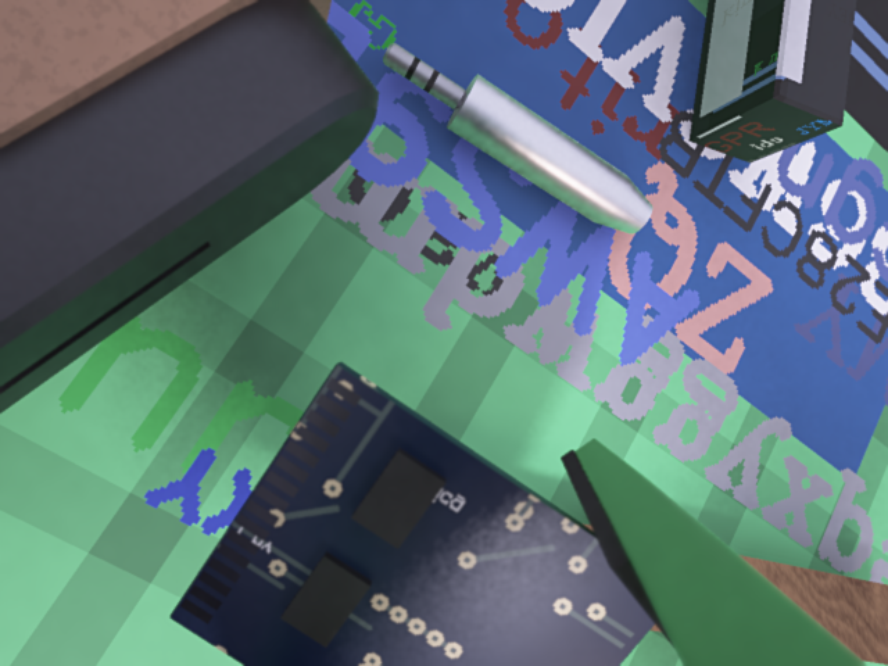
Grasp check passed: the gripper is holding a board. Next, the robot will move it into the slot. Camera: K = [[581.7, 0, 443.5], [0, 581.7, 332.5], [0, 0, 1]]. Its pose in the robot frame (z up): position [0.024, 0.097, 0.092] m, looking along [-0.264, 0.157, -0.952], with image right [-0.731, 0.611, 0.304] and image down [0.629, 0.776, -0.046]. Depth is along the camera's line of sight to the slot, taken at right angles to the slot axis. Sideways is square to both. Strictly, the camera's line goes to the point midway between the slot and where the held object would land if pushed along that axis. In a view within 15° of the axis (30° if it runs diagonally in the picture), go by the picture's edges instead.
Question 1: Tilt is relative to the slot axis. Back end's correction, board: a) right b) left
b

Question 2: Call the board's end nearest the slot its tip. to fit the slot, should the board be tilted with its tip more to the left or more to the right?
right

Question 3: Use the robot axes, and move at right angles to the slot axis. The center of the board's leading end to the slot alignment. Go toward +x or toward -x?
+x

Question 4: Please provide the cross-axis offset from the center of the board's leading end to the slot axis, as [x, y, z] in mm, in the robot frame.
[4.5, 0.0, -0.4]

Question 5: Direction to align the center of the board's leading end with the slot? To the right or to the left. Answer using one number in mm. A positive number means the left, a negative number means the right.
+4.4

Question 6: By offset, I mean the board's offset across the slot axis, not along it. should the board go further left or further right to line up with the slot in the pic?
further left

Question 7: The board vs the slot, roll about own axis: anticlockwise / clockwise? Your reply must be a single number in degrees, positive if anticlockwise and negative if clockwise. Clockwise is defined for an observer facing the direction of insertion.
+23

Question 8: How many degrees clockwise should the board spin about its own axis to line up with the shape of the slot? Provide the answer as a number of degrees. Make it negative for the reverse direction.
+23

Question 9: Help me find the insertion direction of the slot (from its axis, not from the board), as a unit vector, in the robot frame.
[0.00, -1.00, 0.00]

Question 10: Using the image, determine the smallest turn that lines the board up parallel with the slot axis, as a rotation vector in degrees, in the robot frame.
[-11, 0, -15]

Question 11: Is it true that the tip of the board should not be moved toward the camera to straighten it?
No

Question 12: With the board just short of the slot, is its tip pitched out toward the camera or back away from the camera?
Back away from the camera
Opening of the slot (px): (56, 351)
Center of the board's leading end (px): (251, 493)
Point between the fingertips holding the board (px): (452, 594)
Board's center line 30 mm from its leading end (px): (484, 645)
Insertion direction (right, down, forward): [-0.61, -0.78, -0.16]
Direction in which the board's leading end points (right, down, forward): [-0.83, -0.56, -0.04]
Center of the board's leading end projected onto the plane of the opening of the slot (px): (96, 322)
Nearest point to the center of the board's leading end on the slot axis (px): (215, 522)
